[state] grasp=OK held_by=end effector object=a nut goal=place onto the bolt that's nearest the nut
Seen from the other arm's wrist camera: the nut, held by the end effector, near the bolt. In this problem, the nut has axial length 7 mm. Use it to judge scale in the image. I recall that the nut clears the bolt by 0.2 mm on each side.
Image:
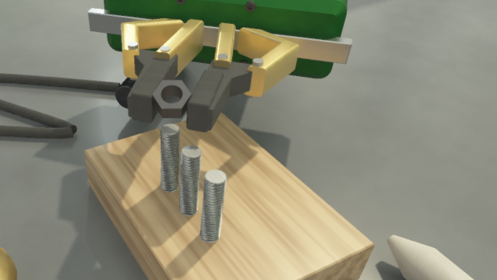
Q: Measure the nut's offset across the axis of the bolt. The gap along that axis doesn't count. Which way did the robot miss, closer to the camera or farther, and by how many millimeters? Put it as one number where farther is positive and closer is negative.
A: +2.9 mm
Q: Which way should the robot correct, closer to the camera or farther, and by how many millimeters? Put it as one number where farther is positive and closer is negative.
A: -2.9 mm
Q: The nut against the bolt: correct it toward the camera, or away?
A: toward the camera
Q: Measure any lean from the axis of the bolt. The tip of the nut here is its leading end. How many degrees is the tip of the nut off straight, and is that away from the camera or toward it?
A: 25°, away from the camera
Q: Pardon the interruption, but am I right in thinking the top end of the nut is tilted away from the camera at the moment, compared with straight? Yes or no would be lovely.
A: No
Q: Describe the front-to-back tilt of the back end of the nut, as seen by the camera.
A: Leaning toward the camera
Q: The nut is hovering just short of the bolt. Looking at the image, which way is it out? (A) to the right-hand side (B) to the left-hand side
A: A
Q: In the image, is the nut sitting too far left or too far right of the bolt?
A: Right
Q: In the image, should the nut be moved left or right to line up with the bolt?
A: Left
